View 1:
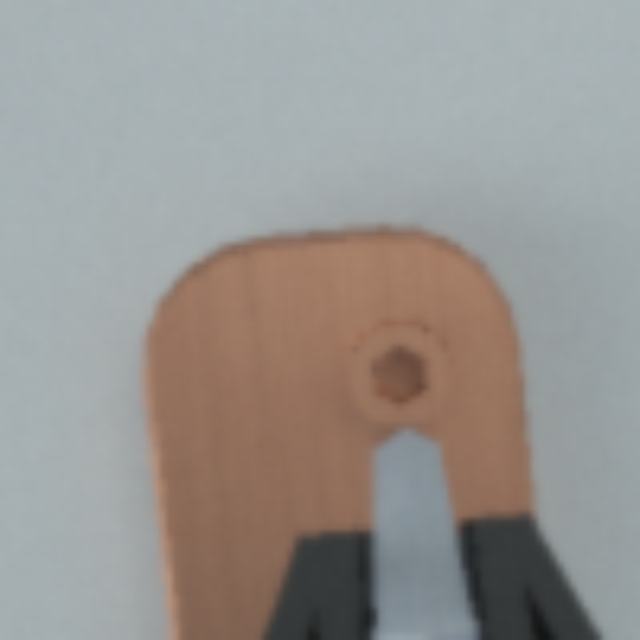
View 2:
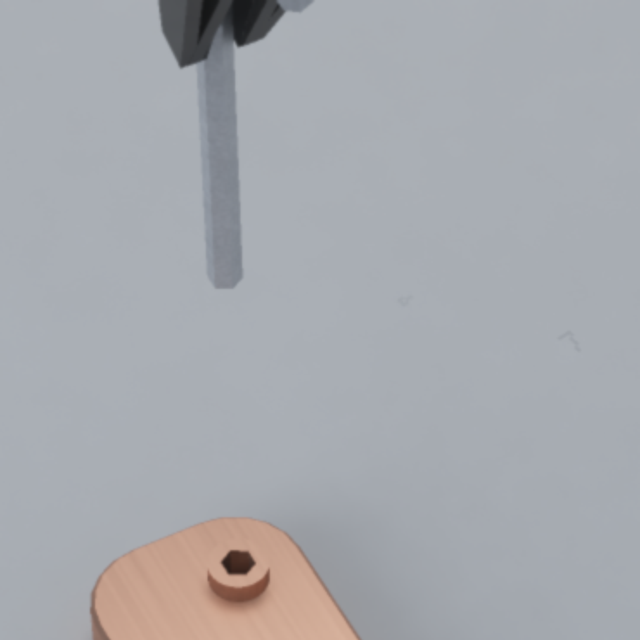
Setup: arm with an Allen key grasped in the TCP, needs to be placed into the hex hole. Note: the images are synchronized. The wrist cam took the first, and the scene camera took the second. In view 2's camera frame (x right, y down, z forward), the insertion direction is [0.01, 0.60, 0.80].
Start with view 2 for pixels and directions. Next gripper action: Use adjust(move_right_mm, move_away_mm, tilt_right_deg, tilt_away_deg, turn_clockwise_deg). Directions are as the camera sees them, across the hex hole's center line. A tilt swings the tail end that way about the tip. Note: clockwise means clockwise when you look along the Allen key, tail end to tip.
adjust(0.0, -0.1, 0, 0, 0)
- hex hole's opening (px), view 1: [399, 375]
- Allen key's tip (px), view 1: [408, 464]
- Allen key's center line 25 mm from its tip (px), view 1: [413, 517]
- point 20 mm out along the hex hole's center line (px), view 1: [401, 398]
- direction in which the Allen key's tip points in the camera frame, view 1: [-0.08, -0.13, 0.99]
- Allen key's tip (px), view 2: [225, 278]
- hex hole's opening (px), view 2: [238, 562]
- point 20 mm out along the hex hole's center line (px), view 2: [234, 481]
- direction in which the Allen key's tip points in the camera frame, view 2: [0.01, 0.60, 0.80]
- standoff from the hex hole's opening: 65.1 mm
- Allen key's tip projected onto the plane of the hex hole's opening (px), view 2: [237, 562]
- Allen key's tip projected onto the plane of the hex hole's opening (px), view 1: [399, 374]
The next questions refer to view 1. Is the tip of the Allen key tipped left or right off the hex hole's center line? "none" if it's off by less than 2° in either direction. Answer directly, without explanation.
none
